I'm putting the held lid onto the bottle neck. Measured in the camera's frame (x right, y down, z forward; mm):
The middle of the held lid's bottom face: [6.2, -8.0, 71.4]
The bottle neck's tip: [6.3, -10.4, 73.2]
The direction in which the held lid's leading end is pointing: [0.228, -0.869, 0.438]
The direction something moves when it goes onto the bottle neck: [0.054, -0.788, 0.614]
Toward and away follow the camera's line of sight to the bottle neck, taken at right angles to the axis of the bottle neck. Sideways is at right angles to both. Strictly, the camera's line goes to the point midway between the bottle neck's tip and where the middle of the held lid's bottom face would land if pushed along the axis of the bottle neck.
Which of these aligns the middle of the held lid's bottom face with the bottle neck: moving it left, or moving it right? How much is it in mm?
0.0 mm

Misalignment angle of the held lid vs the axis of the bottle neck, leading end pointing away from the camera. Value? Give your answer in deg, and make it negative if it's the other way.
-10

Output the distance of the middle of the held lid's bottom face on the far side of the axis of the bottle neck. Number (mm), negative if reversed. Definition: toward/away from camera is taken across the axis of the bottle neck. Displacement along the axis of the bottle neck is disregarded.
0.0

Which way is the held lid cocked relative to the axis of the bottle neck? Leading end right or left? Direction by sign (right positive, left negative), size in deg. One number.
+11
